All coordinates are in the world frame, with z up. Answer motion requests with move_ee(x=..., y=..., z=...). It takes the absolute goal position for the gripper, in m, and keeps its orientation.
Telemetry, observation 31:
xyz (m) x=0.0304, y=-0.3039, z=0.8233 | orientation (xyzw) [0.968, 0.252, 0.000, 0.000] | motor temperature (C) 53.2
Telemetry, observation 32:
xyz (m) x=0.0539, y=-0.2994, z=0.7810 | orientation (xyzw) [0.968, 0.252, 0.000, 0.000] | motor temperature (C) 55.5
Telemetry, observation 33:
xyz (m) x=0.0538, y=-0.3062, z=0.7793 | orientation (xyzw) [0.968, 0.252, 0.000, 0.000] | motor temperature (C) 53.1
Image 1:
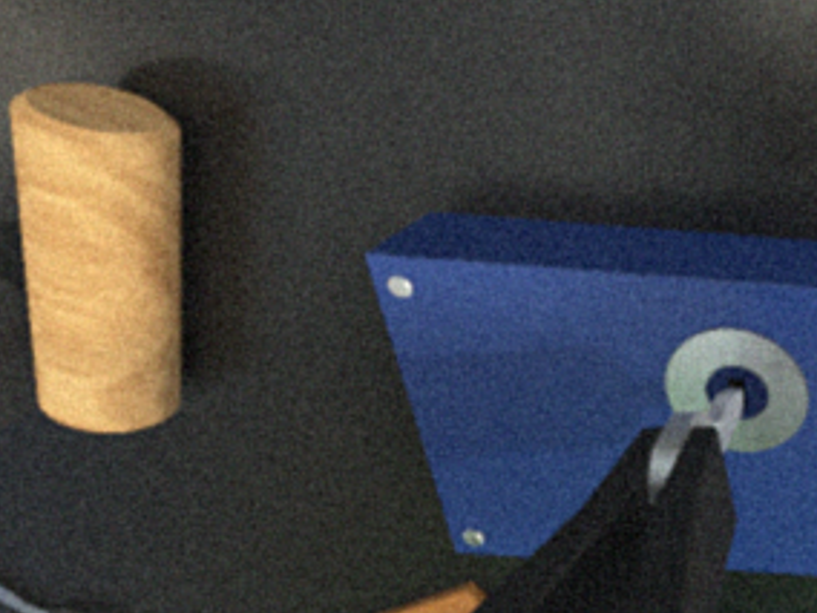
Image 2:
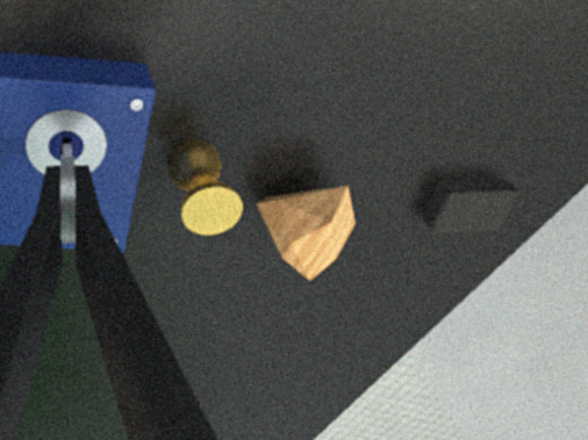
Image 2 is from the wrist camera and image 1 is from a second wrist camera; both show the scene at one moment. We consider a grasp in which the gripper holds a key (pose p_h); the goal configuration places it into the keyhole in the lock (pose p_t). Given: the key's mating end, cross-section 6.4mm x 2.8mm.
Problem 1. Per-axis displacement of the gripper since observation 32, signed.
x=-0.0001, y=-0.0068, z=-0.0017

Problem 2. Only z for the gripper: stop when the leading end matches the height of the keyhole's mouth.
move_ee(x=0.0538, y=-0.3062, z=0.7765)
